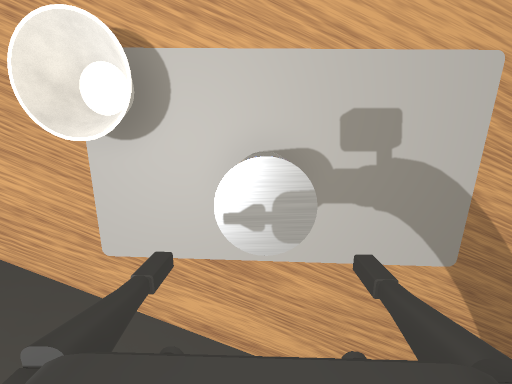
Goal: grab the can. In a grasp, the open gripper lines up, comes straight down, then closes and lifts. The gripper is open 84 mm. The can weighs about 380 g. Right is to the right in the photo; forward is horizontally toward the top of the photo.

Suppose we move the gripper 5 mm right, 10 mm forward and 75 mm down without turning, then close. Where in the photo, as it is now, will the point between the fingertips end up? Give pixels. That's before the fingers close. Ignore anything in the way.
(268, 200)

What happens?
It's held firmly, and lifts cleanly.

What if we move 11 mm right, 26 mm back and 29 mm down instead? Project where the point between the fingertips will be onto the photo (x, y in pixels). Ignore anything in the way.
(279, 274)

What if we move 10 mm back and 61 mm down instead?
(262, 230)

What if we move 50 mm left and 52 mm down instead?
(192, 221)

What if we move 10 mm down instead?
(262, 250)

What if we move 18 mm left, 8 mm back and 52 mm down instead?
(237, 232)

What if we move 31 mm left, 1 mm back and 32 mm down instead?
(212, 233)

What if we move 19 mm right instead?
(303, 261)

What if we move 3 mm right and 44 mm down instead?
(266, 226)
